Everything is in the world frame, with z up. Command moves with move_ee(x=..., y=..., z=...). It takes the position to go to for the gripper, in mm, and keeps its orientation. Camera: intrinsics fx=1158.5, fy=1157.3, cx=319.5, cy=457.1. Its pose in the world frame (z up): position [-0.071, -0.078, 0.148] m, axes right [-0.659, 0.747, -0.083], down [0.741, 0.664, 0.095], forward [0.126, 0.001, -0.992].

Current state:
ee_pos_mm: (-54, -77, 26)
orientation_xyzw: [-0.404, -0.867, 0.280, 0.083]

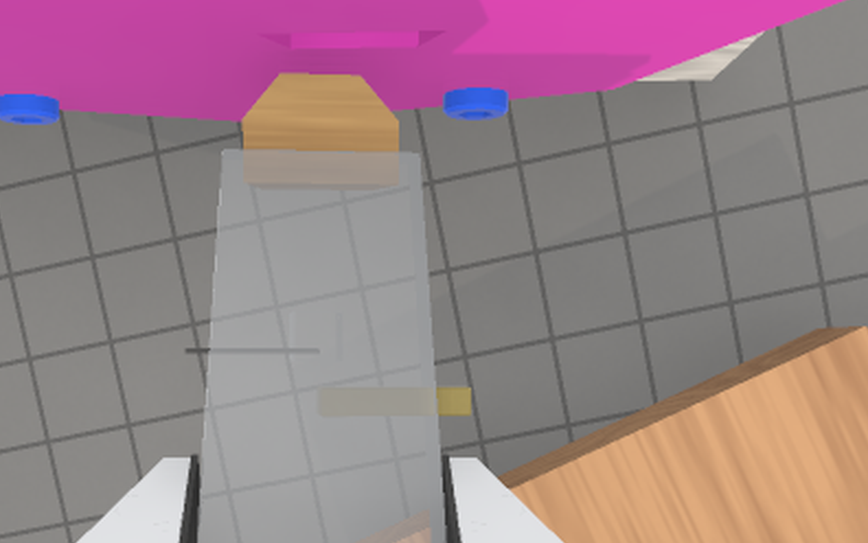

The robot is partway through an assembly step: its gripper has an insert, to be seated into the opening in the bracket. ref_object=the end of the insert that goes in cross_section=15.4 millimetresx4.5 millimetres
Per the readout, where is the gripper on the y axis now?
-77 mm
